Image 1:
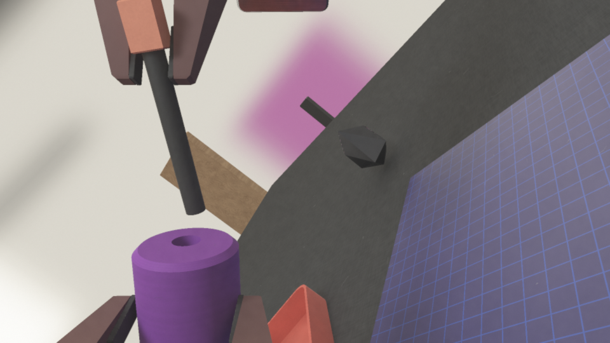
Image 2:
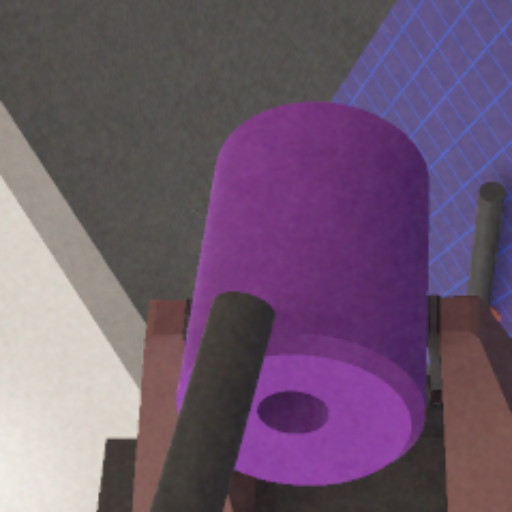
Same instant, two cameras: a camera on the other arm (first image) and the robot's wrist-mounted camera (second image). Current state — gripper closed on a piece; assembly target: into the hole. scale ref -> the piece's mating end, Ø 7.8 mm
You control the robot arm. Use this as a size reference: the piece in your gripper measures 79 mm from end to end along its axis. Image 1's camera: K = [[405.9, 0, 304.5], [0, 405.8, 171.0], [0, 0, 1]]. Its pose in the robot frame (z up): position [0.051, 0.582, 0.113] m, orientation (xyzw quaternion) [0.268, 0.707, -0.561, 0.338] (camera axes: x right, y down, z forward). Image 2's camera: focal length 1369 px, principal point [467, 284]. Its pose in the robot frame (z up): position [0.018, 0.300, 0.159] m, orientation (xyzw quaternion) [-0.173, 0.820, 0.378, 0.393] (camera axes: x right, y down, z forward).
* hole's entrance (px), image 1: [186, 240]
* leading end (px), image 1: [195, 210]
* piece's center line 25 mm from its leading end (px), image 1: [180, 151]
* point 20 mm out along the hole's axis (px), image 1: [182, 183]
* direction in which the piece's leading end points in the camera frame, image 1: [0.15, 0.93, 0.33]
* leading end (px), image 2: [244, 309]
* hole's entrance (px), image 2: [293, 413]
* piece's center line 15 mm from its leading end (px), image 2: [213, 417]
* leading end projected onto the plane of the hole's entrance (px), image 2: [246, 293]
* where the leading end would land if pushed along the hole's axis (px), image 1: [196, 217]
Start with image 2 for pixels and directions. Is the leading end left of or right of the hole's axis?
left
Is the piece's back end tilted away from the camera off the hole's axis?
yes
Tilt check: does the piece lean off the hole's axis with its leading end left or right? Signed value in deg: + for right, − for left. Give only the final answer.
7
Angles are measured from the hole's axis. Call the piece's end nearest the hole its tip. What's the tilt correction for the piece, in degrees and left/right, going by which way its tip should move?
7° left
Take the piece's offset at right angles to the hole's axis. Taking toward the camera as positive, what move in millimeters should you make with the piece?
-23.7 mm
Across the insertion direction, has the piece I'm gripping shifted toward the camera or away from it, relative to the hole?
It has shifted toward the camera.
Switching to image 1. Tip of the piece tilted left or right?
Right
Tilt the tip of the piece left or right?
Left
